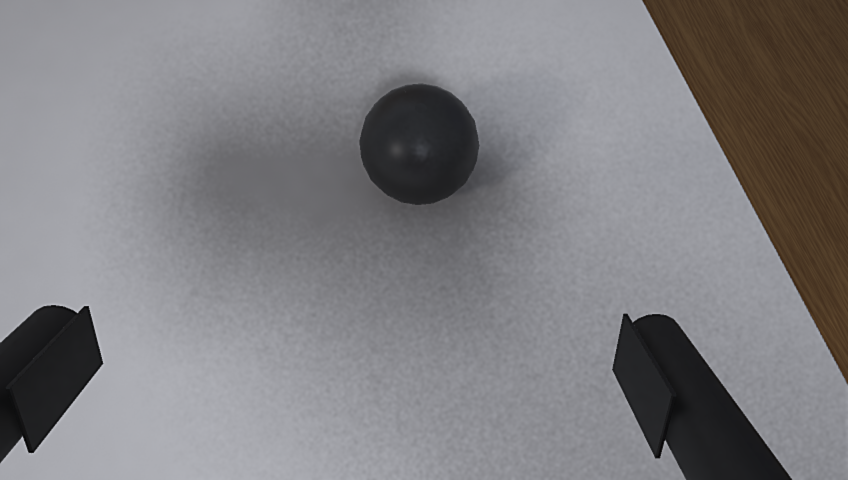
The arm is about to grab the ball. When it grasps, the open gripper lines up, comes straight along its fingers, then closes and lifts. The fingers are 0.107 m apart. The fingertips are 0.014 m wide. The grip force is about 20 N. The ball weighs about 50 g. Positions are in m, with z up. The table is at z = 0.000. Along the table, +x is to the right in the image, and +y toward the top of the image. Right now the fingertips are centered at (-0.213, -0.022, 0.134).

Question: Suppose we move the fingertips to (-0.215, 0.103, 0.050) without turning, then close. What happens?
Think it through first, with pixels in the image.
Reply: Open fingertips: (257, 101) and (509, 107)
Their height above the table: 0.050 m
Way in: clear.
The fingers overlap it by 0.012 m from their tips.
They meet a corner or a slope.
That's too steep for friction to hold.
Answer: It slips out of the fingers as they lift.

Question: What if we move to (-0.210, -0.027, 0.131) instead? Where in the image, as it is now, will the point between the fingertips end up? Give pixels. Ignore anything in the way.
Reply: (374, 367)

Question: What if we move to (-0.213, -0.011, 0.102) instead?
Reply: (370, 328)

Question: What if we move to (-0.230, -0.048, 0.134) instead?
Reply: (262, 477)

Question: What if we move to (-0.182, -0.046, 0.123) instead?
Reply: (508, 468)
